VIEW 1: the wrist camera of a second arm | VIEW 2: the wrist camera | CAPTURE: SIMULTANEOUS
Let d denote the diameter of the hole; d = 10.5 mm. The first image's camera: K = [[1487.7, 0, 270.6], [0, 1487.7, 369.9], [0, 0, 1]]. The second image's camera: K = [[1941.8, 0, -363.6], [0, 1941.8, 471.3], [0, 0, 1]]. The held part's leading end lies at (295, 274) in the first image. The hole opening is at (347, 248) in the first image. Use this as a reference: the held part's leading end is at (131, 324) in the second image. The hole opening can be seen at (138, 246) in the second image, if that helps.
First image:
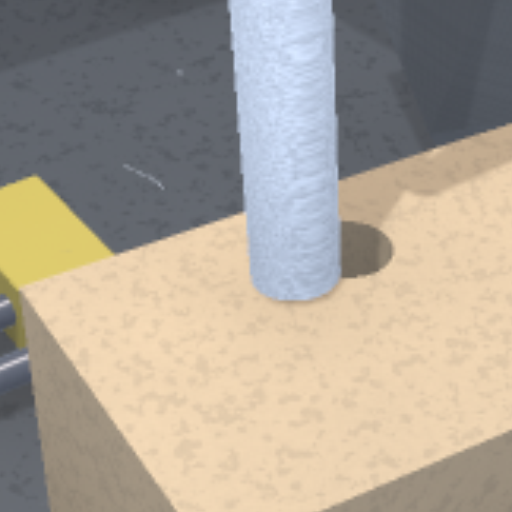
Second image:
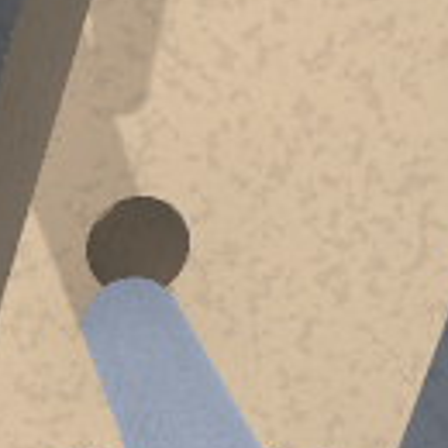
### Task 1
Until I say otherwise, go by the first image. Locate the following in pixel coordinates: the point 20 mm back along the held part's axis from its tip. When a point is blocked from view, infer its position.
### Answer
(286, 114)
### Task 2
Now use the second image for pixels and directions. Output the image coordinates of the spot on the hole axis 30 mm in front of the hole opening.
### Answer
(209, 319)
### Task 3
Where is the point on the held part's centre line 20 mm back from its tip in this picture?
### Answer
(157, 378)
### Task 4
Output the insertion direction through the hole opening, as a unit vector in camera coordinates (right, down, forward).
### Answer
[0.04, -0.32, 0.95]
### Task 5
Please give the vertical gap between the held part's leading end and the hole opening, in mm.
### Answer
0.6
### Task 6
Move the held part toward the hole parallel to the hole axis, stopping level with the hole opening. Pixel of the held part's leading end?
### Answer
(130, 323)
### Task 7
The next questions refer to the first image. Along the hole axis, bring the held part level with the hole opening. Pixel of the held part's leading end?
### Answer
(295, 278)
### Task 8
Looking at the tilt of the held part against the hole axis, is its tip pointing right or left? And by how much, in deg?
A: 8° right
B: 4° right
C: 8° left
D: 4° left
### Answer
B
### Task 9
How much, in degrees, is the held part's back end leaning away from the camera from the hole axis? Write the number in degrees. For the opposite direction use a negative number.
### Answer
3
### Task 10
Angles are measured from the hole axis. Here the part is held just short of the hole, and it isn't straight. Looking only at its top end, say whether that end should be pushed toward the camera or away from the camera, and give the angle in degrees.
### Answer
Toward the camera, 3°
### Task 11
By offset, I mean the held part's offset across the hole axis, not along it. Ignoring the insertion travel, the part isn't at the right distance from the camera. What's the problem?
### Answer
It's too close to the camera.
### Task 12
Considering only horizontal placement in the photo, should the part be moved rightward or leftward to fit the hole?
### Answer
It should be moved rightward.
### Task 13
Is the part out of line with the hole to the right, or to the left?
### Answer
left
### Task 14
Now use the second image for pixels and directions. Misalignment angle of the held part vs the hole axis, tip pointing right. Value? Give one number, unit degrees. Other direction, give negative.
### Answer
5
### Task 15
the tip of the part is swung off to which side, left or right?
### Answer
right
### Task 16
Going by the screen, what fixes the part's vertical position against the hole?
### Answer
Bring it higher
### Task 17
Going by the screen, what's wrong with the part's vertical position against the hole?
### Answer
It's low
